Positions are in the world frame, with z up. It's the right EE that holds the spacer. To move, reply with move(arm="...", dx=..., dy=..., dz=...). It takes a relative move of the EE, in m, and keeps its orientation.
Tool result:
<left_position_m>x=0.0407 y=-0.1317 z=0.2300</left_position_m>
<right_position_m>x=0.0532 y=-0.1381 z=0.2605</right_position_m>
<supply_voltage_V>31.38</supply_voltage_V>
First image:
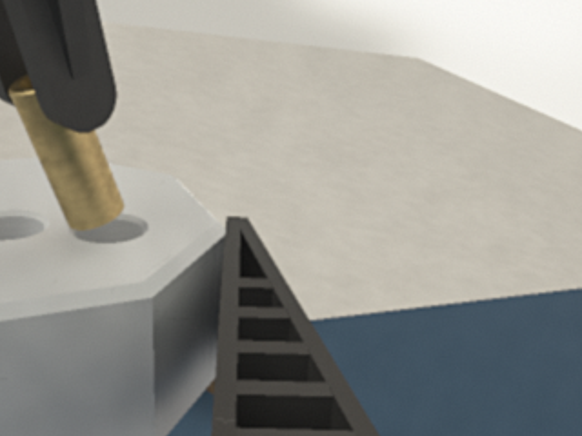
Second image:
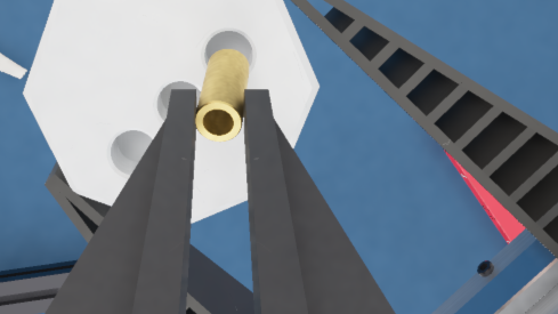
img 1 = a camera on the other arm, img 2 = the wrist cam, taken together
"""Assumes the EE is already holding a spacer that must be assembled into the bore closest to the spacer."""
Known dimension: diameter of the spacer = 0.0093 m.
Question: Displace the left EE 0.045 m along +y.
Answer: move(arm="left", dx=0.0000, dy=0.0450, dz=0.0000)
